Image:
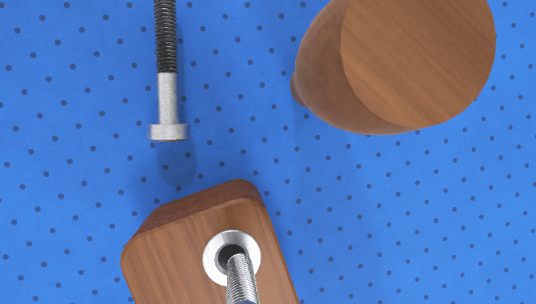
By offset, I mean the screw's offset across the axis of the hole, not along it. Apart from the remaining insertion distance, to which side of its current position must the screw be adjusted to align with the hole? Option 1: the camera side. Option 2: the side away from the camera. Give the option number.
1
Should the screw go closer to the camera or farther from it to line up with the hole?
Closer
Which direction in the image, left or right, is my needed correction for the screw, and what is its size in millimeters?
Left, 2.7 mm
